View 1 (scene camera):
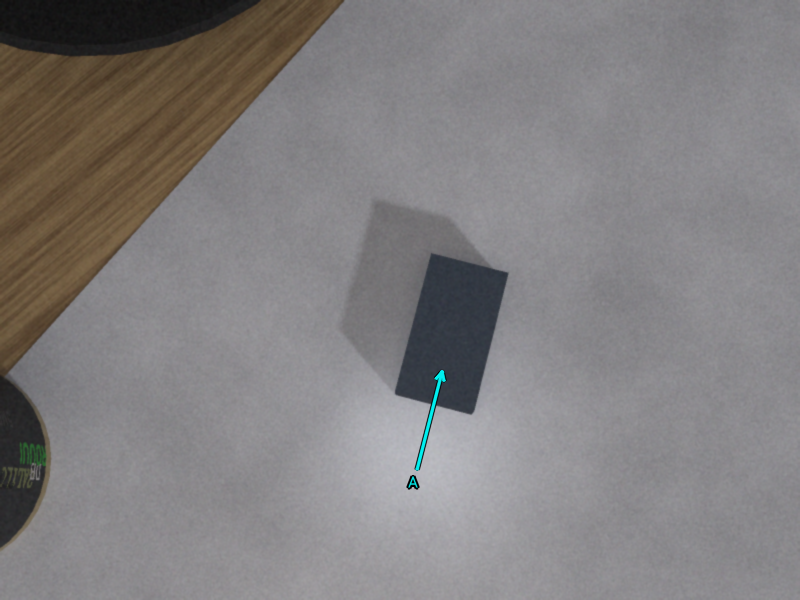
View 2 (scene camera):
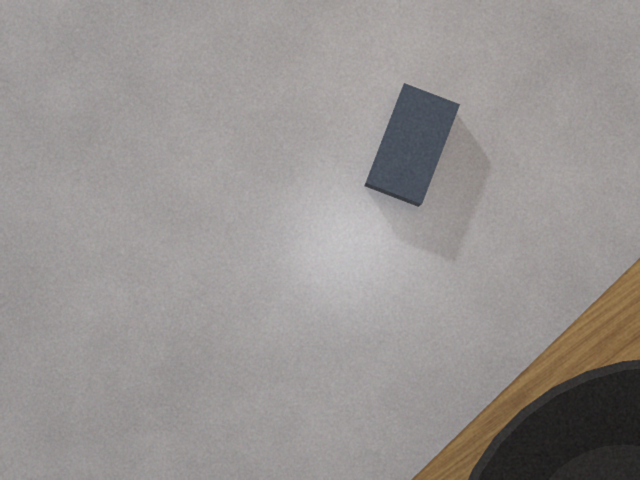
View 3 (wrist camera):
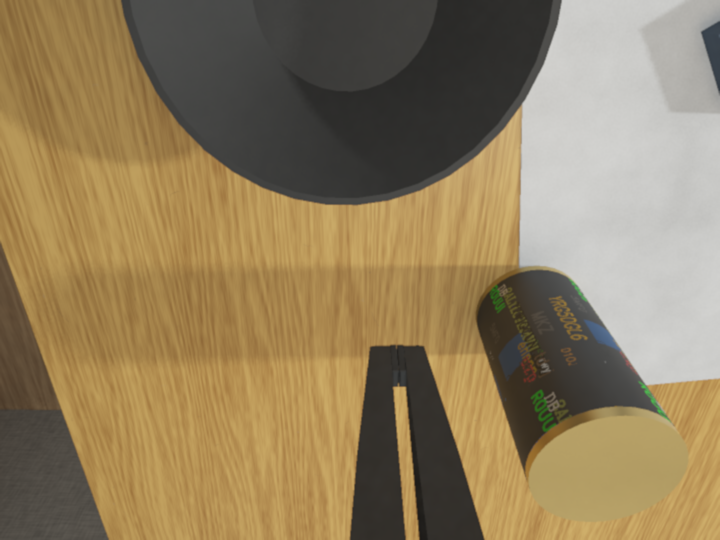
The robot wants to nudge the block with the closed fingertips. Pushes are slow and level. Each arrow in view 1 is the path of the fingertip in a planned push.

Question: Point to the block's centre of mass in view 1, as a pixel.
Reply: (451, 334)
